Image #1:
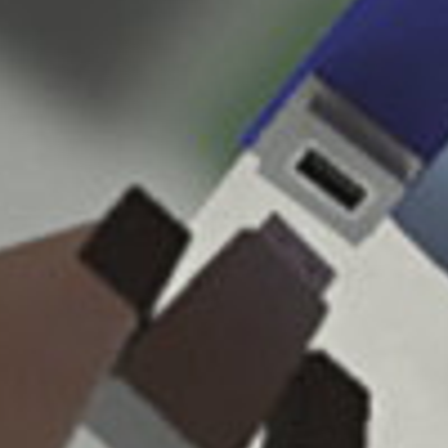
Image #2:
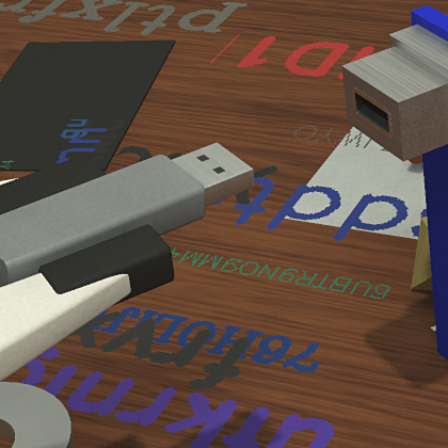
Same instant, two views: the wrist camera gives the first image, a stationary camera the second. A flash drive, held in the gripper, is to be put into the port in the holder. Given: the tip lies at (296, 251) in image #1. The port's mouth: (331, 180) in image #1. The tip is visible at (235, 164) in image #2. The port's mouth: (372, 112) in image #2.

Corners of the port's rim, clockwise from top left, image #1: (310, 145), (370, 192), (351, 214), (291, 168)
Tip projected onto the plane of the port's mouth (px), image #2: (376, 110)
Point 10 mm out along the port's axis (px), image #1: (326, 199)
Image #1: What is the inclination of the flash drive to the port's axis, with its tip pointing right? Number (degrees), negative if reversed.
+9
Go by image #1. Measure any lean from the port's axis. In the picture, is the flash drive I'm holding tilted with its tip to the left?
No
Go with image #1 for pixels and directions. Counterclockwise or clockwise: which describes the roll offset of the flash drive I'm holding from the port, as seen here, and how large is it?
Clockwise, 5°.
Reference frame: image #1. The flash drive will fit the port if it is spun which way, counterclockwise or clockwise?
counterclockwise
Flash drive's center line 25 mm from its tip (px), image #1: (240, 324)
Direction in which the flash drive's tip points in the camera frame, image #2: [0.80, -0.31, 0.52]
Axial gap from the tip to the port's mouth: 32 mm
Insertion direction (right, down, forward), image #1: [-0.01, -0.41, 0.91]
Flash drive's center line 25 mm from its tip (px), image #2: (125, 208)
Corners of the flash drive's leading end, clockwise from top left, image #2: (217, 141), (253, 168), (253, 188), (217, 161)
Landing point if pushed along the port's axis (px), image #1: (317, 179)
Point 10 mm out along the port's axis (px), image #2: (329, 129)
